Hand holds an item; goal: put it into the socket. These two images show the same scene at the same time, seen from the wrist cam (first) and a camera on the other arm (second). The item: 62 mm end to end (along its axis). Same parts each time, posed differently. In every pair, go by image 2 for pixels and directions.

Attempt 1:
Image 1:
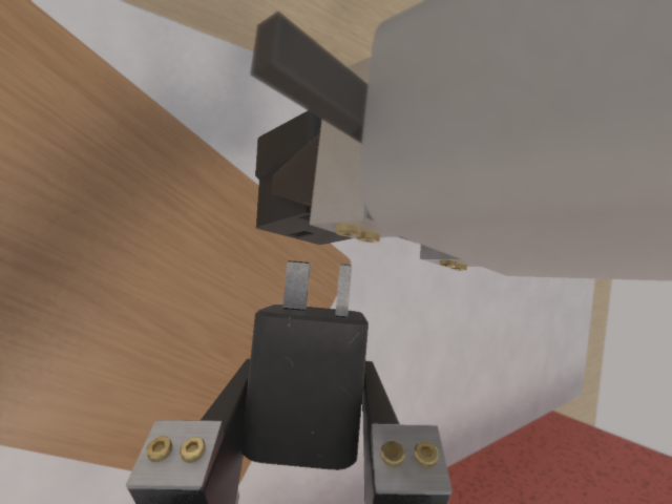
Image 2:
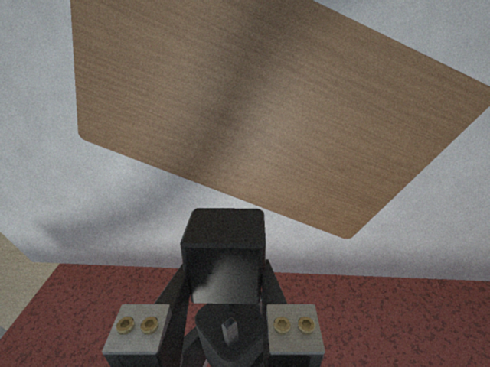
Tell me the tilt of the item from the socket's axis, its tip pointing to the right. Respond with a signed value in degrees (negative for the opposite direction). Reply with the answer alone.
-4
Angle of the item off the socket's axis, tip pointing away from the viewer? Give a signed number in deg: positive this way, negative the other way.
-8
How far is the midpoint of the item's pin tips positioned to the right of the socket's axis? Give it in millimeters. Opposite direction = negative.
3
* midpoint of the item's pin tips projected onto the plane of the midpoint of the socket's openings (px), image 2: (233, 280)

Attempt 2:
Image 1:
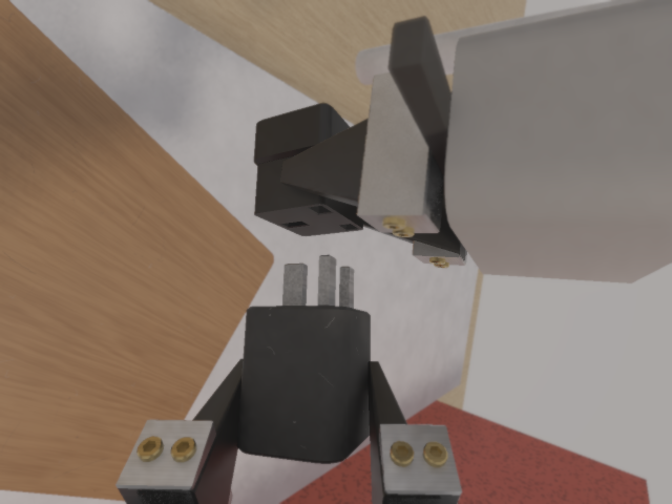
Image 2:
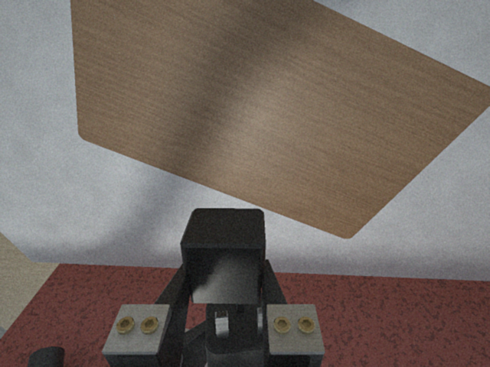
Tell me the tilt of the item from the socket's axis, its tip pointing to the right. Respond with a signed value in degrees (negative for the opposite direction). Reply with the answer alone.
0
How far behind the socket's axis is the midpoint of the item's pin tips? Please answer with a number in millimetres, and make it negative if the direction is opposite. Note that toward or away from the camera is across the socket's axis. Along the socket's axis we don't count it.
2
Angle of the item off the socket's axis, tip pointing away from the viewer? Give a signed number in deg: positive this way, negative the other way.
0
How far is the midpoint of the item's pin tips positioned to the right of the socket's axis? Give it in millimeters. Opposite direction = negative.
7
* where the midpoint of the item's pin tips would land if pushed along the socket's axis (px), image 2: (240, 278)

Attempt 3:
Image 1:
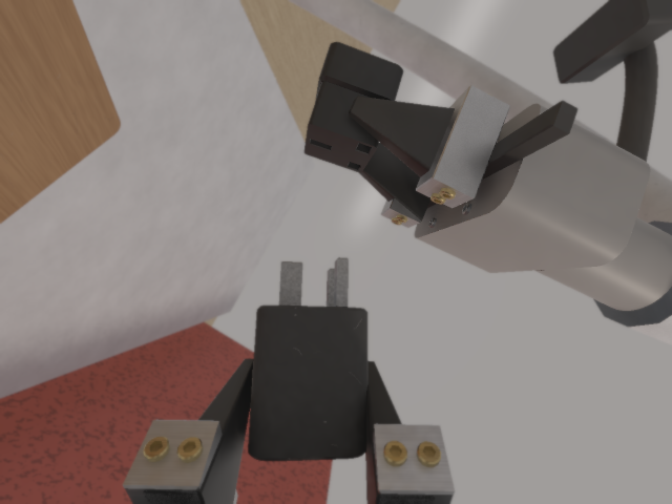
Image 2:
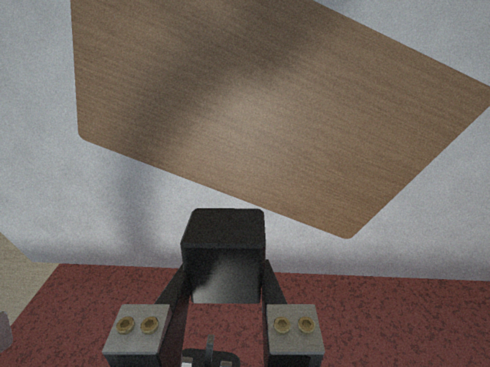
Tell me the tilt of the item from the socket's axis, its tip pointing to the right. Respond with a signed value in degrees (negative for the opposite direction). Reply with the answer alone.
9
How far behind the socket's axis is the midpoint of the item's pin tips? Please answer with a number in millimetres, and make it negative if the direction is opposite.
-1
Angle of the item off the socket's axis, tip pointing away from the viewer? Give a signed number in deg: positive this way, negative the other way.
13
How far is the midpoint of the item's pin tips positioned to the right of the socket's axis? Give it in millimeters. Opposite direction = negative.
-13
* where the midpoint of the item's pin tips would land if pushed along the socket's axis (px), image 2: (202, 285)

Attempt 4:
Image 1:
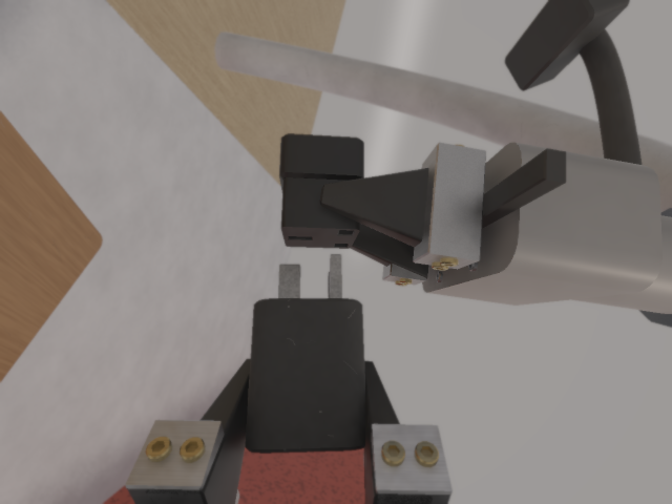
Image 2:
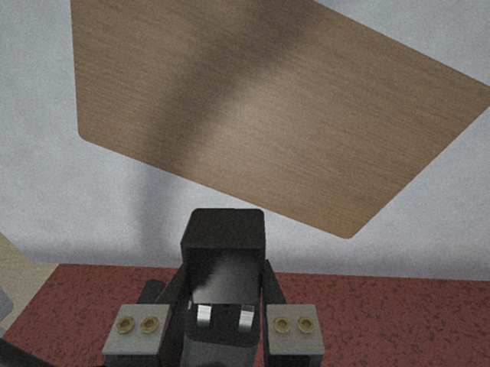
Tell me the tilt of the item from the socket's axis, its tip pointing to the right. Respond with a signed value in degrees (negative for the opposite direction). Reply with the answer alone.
8
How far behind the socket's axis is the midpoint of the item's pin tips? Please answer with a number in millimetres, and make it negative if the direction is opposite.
3
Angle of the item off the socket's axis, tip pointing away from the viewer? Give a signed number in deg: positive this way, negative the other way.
0
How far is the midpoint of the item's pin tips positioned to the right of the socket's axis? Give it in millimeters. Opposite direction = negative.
0
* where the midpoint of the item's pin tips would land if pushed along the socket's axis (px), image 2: (228, 276)
